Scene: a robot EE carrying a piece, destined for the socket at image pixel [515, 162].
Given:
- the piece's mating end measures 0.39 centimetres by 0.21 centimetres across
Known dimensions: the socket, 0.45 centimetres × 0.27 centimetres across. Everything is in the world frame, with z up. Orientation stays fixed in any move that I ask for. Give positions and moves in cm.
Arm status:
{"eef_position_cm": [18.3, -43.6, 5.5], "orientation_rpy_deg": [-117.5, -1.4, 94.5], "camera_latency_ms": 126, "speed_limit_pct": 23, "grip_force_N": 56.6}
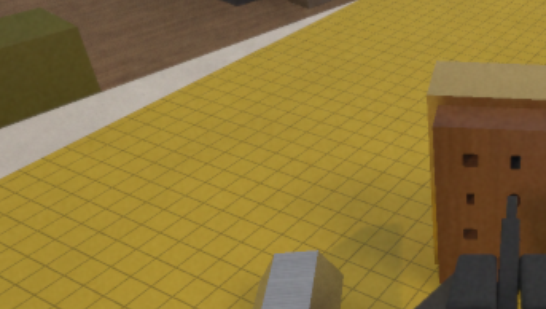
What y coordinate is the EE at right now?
-43.6
